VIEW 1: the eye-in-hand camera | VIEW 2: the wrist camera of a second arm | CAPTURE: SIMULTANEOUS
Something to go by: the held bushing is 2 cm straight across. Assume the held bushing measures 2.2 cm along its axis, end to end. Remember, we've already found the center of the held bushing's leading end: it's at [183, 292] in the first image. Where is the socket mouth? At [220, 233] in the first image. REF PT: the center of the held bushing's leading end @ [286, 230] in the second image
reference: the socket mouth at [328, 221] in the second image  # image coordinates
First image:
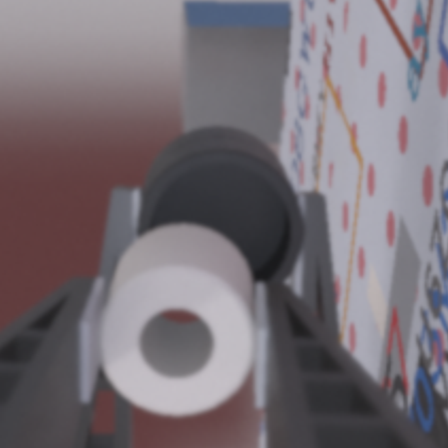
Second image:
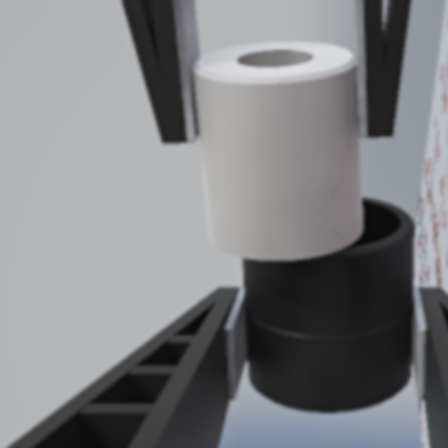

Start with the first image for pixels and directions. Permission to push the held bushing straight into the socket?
No. Move the held bushing 5.4 mm to the right and 8.2 mm toward the top of the picture. Then slide it straight in.
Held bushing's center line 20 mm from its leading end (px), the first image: [177, 337]
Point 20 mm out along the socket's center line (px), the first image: [224, 268]
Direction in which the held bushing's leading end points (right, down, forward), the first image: [0.00, -0.32, 0.95]
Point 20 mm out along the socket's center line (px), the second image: [325, 77]
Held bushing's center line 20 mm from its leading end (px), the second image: [276, 78]
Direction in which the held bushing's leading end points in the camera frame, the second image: [0.03, 0.90, 0.44]
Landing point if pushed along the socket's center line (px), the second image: [286, 243]
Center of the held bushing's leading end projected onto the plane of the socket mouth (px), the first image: [183, 288]
